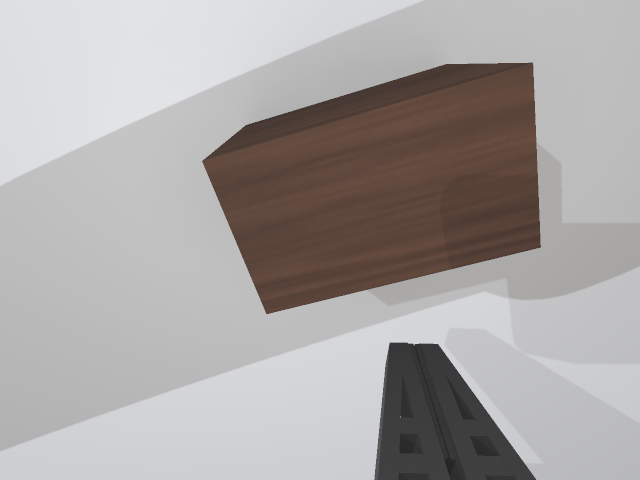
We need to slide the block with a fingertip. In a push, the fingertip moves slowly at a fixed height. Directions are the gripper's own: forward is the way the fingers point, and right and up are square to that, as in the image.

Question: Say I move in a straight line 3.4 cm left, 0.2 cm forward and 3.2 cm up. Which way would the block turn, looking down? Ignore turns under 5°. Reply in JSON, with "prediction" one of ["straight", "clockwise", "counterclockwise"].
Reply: {"prediction": "clockwise"}

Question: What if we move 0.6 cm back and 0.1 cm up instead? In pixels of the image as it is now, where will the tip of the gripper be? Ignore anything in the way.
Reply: [418, 369]

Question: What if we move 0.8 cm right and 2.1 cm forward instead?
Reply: [422, 303]

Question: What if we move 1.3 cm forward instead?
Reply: [401, 319]

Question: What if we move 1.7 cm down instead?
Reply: [400, 400]

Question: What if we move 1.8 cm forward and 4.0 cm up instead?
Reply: [423, 175]
